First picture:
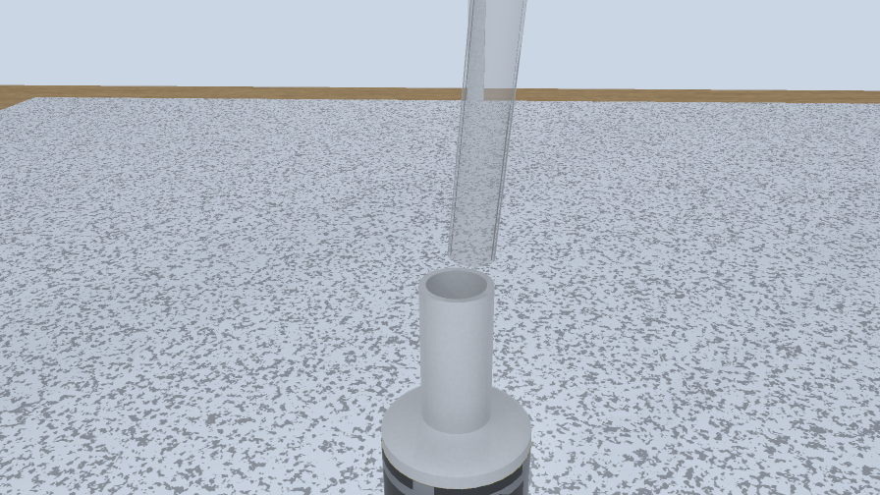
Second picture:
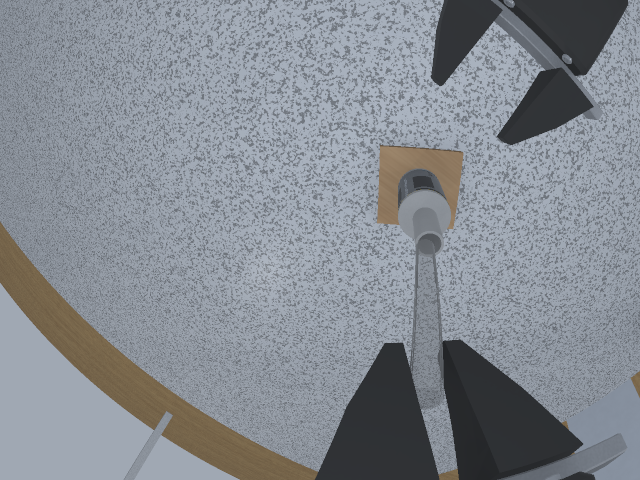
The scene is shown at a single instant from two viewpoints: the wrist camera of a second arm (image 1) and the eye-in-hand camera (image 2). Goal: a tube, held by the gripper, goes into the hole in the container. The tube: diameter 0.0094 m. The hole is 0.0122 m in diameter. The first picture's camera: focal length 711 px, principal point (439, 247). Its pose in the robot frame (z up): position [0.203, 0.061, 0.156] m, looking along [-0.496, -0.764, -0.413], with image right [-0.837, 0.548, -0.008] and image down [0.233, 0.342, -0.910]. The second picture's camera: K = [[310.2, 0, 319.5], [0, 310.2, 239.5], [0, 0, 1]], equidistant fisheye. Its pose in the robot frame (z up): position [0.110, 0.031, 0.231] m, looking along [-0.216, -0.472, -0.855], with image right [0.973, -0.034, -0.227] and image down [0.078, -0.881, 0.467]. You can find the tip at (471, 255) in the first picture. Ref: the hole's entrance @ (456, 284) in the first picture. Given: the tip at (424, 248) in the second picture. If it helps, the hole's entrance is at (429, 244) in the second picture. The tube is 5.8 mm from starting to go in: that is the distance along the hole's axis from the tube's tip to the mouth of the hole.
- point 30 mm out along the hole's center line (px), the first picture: (456, 136)
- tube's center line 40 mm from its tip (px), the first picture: (493, 48)
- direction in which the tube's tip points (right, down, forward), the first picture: [-0.07, 0.89, 0.44]
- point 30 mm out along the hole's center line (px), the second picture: (434, 278)
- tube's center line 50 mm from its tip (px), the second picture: (427, 308)
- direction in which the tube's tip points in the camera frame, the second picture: [0.28, -0.40, 0.87]
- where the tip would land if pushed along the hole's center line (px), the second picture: (424, 242)
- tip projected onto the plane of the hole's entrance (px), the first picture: (470, 282)

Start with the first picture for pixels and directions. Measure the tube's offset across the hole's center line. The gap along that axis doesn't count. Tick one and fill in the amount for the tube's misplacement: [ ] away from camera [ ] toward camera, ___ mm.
Away from camera, 1.0 mm

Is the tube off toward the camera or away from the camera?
away from the camera

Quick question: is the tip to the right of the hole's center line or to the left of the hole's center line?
right

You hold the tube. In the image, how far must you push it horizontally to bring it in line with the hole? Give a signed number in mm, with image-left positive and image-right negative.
+2.9 mm

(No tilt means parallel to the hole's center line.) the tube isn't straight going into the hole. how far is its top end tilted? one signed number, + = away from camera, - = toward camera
-2°

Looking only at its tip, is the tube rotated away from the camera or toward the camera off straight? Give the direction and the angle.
Away from the camera, 2°

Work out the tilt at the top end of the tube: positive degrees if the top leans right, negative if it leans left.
+5°

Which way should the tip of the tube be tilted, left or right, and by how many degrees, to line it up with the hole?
Right, 5 degrees
